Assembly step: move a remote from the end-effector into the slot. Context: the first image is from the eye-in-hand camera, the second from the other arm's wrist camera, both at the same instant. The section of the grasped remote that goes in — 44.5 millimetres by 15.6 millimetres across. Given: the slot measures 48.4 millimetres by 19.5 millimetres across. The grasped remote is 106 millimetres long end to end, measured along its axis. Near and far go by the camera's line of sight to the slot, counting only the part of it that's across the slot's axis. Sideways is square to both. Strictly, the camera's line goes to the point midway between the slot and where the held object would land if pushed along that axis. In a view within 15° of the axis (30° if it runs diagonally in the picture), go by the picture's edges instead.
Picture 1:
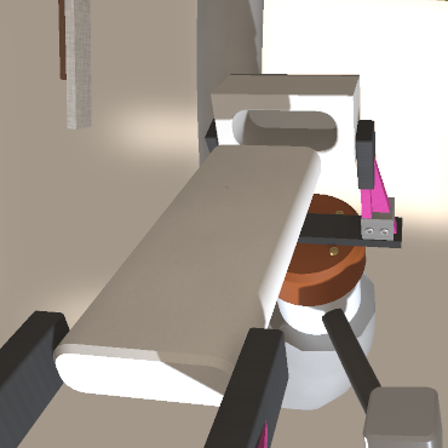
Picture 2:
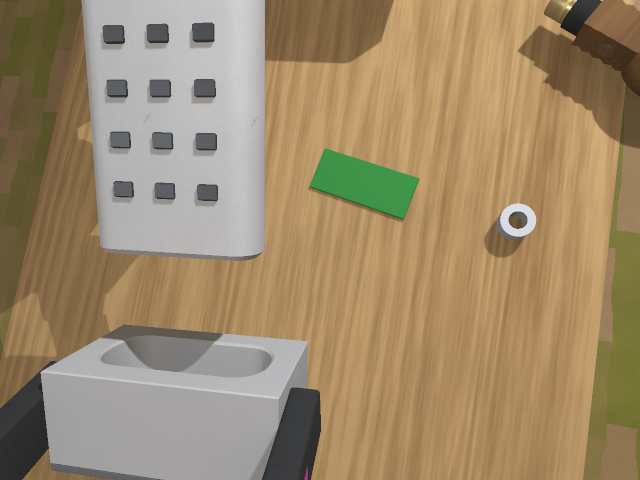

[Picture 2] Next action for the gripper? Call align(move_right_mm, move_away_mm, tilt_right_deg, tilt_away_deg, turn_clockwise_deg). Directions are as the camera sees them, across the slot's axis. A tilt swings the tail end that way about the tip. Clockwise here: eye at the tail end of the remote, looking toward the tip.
align(0.0, 0.0, 0, 0, 0)
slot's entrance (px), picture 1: [283, 131]
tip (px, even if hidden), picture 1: [266, 161]
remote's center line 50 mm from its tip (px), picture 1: [226, 233]
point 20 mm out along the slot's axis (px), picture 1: [272, 150]
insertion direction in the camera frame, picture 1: [0.14, -0.47, 0.87]
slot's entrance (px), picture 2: [187, 354]
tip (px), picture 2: [183, 252]
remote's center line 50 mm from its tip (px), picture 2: [176, 56]
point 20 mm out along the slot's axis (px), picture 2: [184, 287]
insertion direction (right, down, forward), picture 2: [-0.03, 0.98, 0.19]
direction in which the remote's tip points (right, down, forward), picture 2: [-0.03, 0.98, 0.19]
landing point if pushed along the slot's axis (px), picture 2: [187, 354]
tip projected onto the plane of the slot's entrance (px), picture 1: [283, 131]
